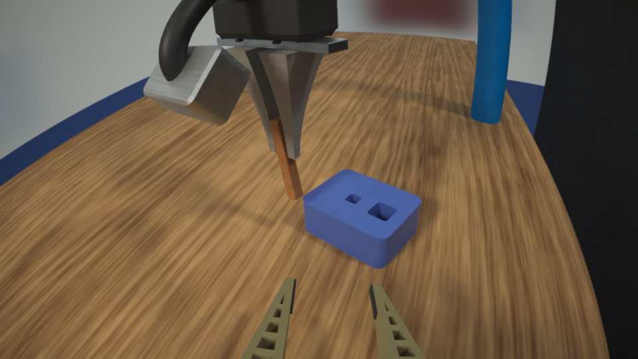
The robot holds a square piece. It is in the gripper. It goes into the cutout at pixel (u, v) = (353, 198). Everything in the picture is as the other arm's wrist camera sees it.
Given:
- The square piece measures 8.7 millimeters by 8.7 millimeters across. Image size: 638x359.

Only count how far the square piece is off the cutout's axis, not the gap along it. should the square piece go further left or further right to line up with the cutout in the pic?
further right

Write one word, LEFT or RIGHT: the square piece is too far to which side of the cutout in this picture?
LEFT

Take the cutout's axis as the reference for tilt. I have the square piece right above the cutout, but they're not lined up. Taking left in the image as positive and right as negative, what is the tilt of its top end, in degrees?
7°

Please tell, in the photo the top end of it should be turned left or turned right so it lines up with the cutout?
right

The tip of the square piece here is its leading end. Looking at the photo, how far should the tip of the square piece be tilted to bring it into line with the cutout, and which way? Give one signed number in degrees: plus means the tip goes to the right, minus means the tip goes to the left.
-7°

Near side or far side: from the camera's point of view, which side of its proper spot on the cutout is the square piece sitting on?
Near side

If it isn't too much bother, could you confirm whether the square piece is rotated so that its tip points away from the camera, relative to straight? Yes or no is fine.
No

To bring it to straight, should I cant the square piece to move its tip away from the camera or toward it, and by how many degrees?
Tip away from the camera, 6°

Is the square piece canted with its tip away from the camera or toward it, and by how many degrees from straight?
Tip toward the camera, 6°
